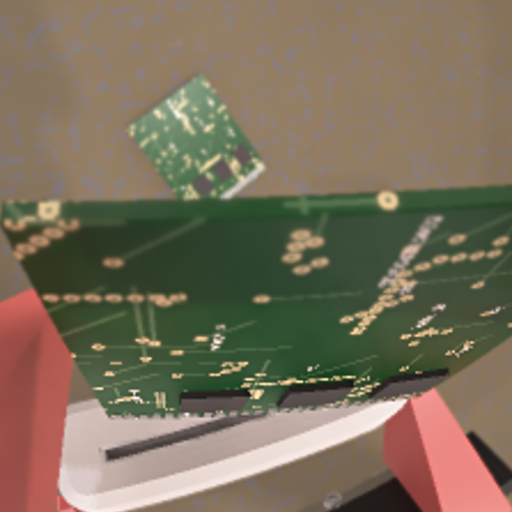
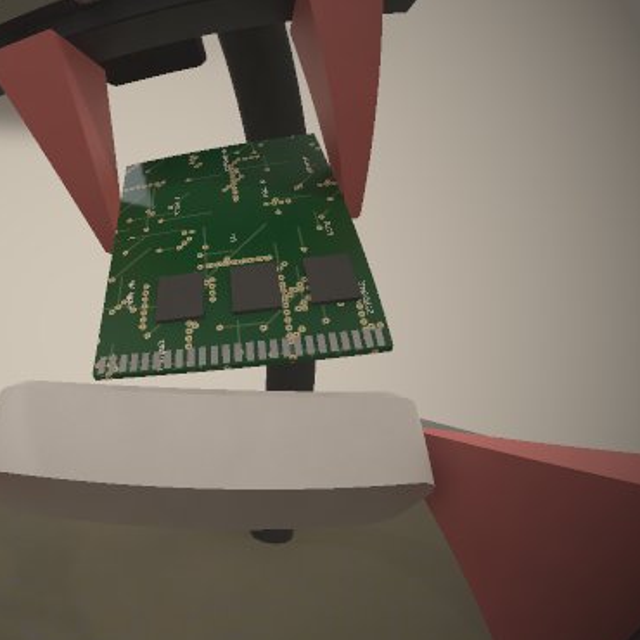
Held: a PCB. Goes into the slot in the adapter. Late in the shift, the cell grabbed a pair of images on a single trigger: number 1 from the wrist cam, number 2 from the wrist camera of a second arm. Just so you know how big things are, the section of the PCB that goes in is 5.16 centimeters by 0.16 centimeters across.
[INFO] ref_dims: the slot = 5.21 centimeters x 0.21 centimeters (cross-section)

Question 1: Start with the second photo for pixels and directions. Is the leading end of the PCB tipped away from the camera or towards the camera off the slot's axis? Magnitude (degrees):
away, 3.3°
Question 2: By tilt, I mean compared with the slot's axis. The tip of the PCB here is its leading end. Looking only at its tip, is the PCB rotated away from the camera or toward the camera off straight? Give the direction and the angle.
Away from the camera, 3.3°
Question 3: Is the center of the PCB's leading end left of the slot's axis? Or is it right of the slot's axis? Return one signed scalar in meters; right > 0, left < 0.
0.002
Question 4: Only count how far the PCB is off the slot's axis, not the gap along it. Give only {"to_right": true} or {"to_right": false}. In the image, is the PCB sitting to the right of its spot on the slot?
{"to_right": true}
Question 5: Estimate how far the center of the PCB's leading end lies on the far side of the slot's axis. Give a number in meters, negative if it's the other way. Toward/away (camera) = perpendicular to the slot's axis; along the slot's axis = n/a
-0.001
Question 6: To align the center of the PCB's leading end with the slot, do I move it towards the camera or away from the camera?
away
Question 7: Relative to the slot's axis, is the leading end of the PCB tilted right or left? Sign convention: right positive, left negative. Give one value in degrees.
-1.3
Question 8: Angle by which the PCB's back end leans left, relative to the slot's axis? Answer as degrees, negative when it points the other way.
-1.3
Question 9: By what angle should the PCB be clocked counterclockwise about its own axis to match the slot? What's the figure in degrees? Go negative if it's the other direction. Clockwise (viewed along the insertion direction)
15.0
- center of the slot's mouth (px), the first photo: [250, 414]
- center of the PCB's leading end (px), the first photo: [269, 409]
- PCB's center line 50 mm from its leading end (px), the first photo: [354, 298]
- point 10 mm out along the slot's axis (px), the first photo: [255, 399]
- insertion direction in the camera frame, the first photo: [0.05, 0.64, 0.77]
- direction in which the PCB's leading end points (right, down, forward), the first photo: [0.02, 0.60, 0.80]
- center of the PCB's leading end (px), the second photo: [240, 366]
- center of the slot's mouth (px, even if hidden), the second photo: [228, 411]
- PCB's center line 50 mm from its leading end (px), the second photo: [224, 184]
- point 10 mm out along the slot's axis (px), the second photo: [225, 359]
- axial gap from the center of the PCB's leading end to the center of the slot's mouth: 0.008 m
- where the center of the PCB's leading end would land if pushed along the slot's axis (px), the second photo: [242, 406]
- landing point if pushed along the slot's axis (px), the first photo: [264, 419]
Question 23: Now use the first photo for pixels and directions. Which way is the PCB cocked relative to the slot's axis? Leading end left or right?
left
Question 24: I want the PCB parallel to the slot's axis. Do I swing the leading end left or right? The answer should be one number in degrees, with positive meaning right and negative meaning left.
1.6
